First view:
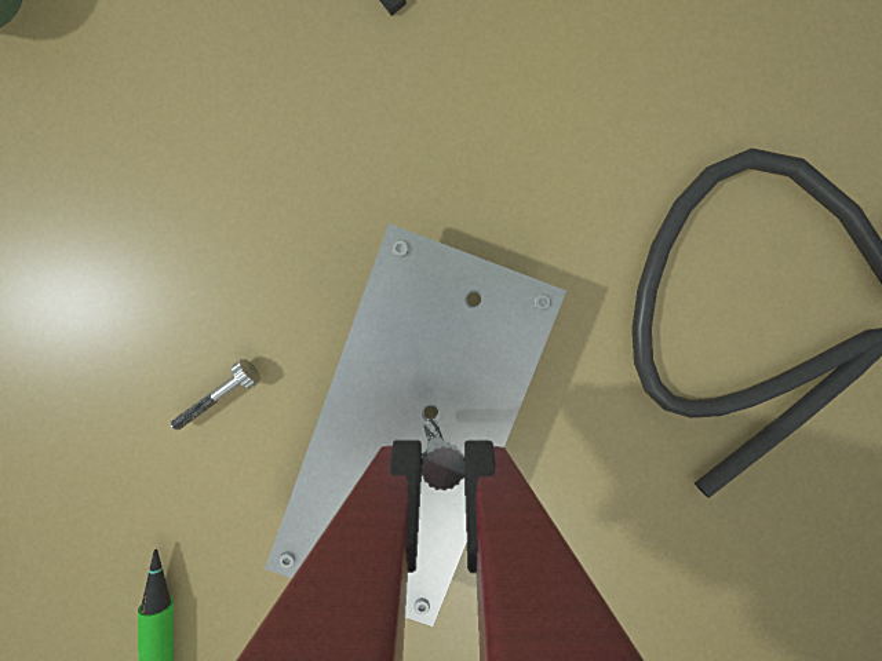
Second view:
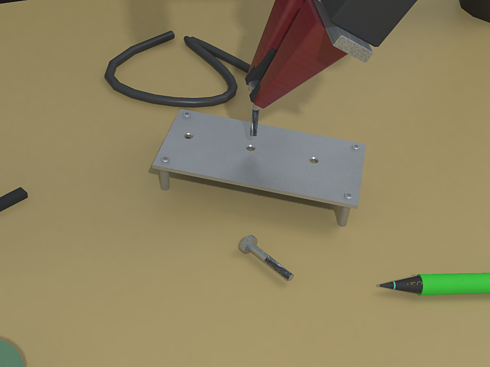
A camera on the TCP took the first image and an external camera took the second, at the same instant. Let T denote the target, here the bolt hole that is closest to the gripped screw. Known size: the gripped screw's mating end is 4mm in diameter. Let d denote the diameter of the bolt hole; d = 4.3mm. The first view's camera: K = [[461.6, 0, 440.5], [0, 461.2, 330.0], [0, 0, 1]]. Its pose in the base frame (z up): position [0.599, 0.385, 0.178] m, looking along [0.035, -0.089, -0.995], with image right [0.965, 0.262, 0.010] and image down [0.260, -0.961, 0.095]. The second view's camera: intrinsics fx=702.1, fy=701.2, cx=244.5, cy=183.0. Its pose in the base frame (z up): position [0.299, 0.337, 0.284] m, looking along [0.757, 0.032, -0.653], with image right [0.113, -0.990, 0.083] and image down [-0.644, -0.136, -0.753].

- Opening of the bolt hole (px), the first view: (430,413)
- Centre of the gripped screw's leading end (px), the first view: (430,424)
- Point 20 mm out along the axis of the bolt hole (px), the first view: (430,434)
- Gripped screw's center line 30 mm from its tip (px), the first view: (443,467)
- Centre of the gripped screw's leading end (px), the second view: (253,134)
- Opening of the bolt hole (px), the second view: (250,147)
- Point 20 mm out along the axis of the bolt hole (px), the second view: (253,118)
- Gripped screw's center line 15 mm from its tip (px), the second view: (255,110)
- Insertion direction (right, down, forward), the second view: [-0.08, 0.75, 0.65]
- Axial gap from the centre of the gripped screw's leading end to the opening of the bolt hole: 9.0 mm
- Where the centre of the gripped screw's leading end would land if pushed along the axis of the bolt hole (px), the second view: (251,147)
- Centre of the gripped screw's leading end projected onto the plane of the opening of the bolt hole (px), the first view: (431,415)
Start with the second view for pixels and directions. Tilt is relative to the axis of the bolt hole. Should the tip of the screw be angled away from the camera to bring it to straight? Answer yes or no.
yes
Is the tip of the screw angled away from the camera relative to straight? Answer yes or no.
no
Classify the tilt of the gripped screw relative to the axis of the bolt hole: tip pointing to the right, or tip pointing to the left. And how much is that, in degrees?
Right, 1°
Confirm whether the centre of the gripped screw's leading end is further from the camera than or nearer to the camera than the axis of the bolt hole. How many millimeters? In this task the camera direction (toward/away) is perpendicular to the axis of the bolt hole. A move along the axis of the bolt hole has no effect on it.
Further, 0.2 mm
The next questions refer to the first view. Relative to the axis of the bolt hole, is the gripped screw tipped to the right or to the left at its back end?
Right
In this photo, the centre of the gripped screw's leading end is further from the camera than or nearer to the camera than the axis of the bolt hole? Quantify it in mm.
Further, 0.8 mm
